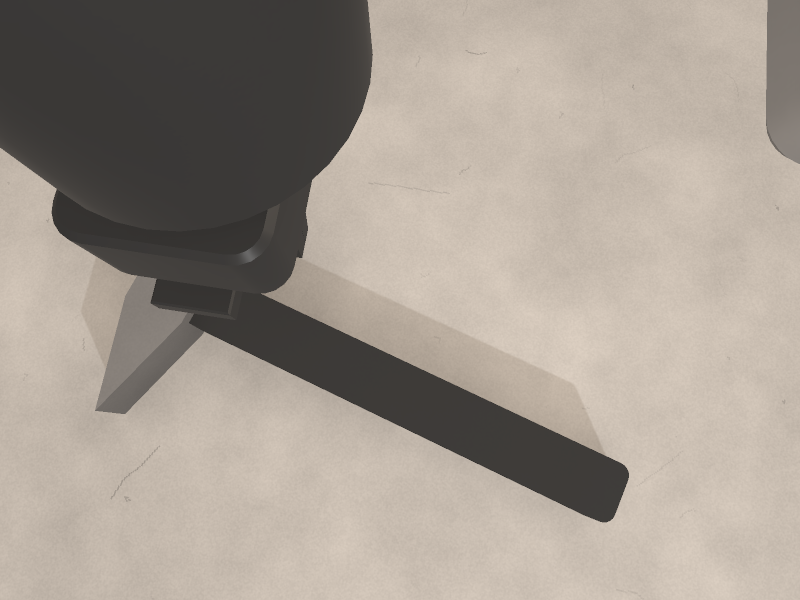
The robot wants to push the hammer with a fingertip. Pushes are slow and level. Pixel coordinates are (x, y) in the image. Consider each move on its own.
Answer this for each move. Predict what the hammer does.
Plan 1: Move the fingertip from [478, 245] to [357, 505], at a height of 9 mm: It slides, and turns clockwise by about 35° (seen from above).
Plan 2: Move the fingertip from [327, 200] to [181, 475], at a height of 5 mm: It slides, and turns clockwise by about 65° (seen from above).
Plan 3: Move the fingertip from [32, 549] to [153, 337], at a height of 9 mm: It slides, and turns clockwise by about 10° (seen from above).
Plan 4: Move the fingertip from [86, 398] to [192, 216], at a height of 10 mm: It slides along with almost no turn.
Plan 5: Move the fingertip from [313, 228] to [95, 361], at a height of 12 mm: It slides, and turns clockwise by about 25° (seen from above).
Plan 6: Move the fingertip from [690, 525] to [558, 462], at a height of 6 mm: It slides along with almost no turn.
